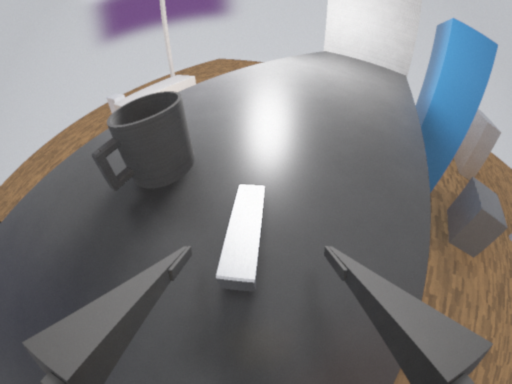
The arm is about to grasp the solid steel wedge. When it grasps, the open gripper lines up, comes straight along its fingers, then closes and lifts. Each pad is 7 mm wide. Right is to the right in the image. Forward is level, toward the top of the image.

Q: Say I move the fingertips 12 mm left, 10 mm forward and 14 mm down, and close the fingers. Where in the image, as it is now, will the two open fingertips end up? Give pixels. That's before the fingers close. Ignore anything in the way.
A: (184, 246) and (301, 248)

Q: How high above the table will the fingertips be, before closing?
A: 8 mm

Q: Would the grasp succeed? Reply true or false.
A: true

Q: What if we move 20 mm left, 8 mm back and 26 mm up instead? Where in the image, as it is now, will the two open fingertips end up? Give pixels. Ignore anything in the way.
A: (145, 238) and (304, 243)

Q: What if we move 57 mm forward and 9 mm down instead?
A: (206, 195) and (308, 195)

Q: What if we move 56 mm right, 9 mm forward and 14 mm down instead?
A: (275, 249) and (380, 242)

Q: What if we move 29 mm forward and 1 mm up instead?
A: (198, 215) and (317, 215)

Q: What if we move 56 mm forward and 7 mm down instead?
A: (206, 194) and (309, 194)
